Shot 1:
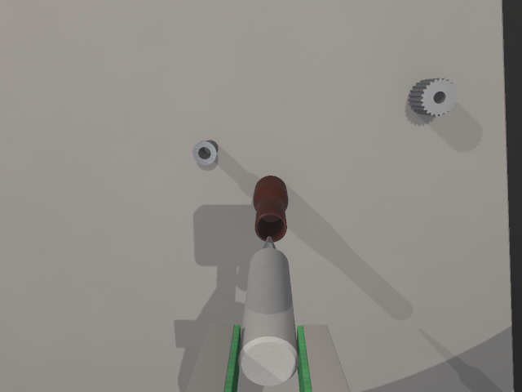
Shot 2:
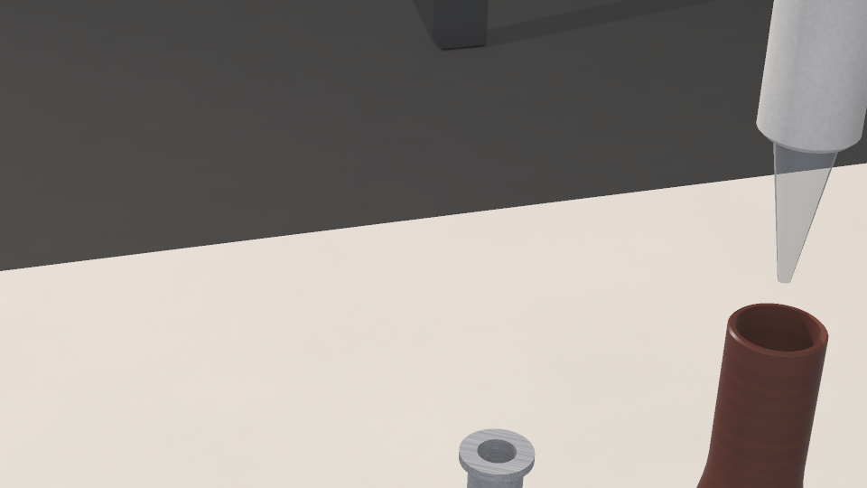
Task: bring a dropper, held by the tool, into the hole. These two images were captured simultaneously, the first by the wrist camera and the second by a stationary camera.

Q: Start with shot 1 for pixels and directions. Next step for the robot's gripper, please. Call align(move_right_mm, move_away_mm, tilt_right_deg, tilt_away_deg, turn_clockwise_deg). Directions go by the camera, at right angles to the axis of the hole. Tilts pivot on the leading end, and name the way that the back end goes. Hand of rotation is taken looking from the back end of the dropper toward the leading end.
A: align(0.8, -1.4, 0, 0, 0)
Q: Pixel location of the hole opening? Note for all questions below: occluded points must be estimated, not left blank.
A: (270, 227)
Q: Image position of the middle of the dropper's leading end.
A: (269, 238)
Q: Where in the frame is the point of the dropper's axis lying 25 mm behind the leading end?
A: (269, 261)
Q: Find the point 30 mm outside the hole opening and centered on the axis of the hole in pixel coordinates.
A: (270, 252)
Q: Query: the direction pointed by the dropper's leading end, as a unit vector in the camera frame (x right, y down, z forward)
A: [0.00, -0.29, 0.96]
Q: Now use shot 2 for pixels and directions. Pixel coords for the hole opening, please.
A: (778, 327)
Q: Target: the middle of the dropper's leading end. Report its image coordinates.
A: (784, 280)
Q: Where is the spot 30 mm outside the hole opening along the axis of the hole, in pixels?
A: (802, 178)
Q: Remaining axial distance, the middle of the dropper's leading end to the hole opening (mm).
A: 10.8 mm
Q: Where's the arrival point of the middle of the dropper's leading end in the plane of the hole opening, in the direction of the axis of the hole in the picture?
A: (775, 332)
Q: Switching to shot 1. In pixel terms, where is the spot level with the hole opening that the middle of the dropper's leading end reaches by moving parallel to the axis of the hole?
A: (269, 230)
